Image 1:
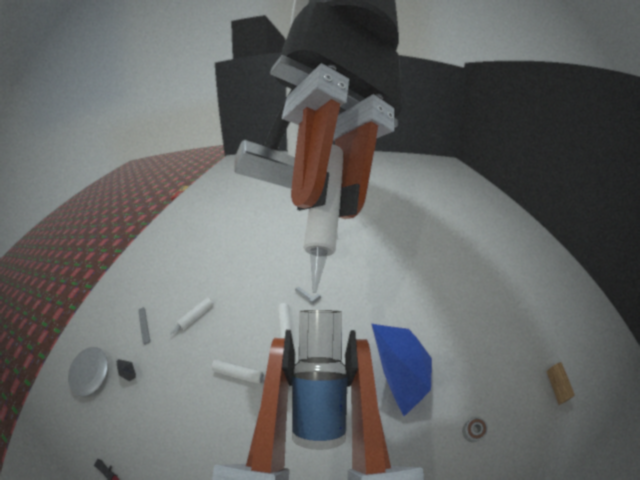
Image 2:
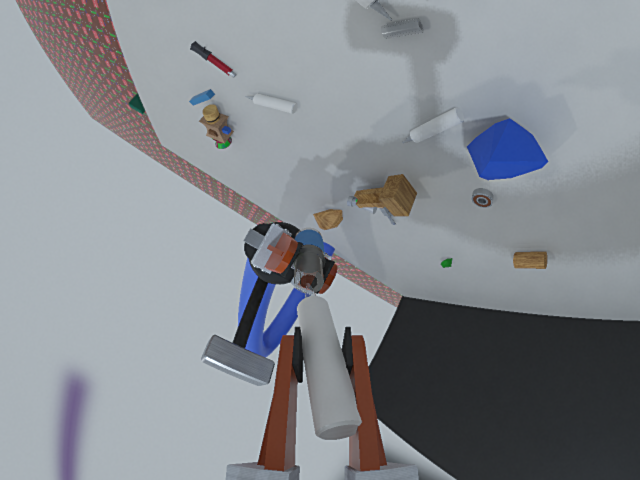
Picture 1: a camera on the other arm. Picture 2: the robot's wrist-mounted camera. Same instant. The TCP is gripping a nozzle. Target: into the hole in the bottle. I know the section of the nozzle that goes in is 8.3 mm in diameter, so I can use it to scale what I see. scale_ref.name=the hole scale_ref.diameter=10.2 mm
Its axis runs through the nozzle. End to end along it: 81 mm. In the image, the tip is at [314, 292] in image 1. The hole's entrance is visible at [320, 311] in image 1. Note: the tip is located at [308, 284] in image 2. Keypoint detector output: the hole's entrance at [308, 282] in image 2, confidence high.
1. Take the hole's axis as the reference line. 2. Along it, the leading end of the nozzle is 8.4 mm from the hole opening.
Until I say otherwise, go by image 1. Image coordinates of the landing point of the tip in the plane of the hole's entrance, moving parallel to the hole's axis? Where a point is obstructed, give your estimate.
[313, 312]
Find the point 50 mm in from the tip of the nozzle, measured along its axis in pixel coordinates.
[325, 194]
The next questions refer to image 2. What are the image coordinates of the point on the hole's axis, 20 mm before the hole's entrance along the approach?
[308, 304]
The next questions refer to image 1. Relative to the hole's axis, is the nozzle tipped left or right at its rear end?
right
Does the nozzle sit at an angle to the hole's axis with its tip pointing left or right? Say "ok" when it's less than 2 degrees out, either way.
left
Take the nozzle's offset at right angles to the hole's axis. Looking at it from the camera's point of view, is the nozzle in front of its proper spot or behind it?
behind
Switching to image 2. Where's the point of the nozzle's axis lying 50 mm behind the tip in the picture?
[323, 358]
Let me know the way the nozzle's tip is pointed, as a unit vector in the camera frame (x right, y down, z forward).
[-0.15, -0.42, 0.90]
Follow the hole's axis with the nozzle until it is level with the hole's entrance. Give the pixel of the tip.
[308, 275]
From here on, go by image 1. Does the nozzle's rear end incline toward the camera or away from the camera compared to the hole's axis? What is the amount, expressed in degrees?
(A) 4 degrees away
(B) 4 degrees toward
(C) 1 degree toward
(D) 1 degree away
A
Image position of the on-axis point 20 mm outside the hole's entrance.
[321, 264]
